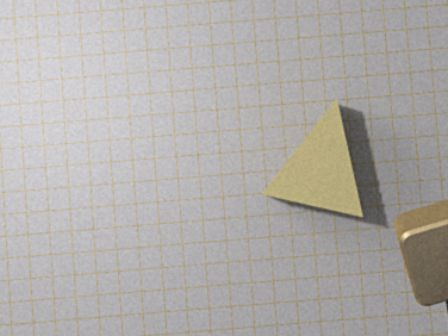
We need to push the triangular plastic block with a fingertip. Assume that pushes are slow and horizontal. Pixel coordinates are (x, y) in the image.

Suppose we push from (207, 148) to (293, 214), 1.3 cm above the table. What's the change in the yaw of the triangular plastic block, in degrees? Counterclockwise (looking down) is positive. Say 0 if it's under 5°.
31
